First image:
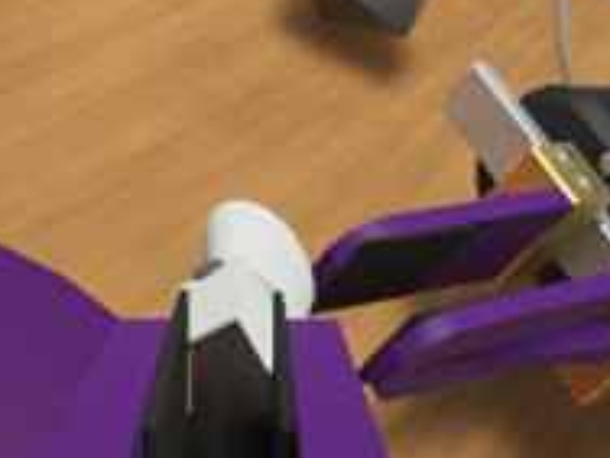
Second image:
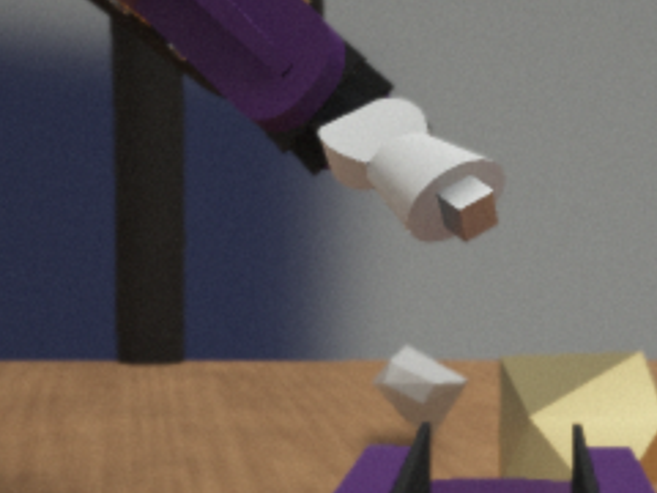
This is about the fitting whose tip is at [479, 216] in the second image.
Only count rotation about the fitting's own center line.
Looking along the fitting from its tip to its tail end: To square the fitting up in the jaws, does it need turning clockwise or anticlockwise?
Anticlockwise

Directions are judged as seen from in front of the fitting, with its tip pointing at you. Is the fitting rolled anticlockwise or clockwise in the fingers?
Clockwise

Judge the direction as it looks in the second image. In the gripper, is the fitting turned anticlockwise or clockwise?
Clockwise
